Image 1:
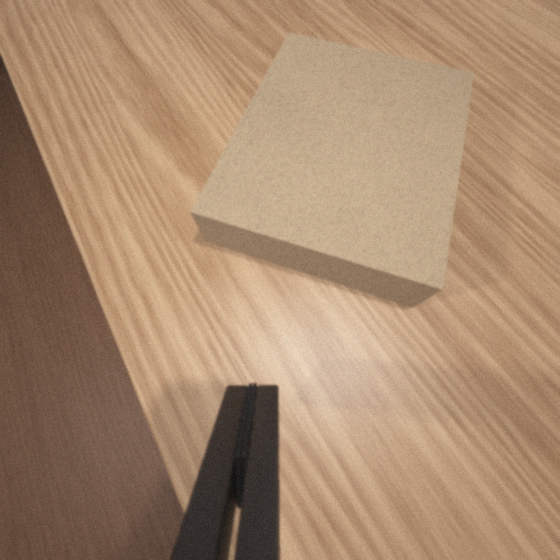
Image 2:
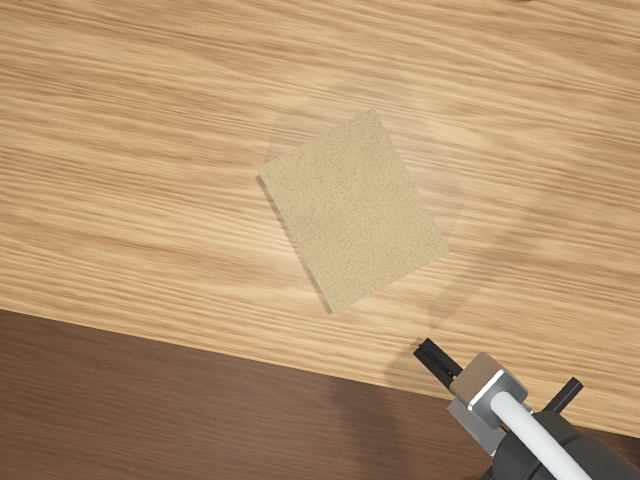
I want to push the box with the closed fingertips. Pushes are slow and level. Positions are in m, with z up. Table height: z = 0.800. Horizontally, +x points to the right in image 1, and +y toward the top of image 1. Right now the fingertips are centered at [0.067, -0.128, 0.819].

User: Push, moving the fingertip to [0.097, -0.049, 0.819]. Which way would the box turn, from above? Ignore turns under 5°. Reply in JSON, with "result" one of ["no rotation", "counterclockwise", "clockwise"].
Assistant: {"result": "no rotation"}

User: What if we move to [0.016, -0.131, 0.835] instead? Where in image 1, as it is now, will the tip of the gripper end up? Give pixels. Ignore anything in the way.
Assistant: [97, 411]

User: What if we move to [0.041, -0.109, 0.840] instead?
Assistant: [174, 343]

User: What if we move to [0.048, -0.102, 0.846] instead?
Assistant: [192, 321]
